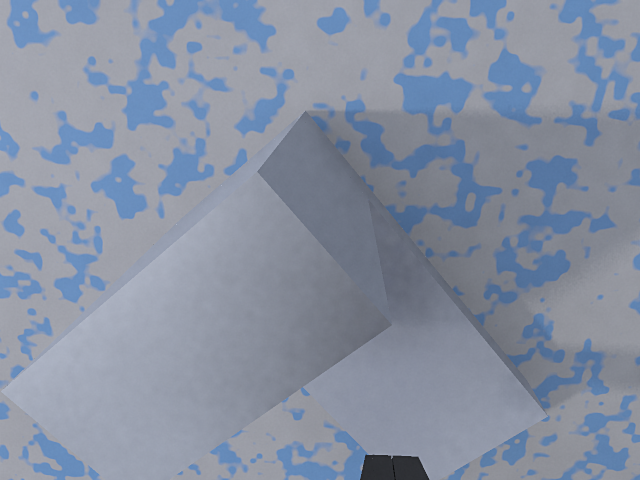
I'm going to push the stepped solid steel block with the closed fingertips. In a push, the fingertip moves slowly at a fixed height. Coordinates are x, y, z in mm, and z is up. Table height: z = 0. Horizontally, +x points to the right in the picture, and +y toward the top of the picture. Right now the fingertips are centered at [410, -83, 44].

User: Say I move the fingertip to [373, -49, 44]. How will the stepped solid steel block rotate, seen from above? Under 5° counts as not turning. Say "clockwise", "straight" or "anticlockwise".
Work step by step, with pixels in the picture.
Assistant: The push goes from [390, 475] to [159, 298].
In the picture, it goes mostly left.
The center of mass is at [315, 299]. Projected to the push's height, it's at [309, 357].
The push's line passes below the center of mass.
Pushing left, below the center of mass, turns it clockwise.
Answer: clockwise
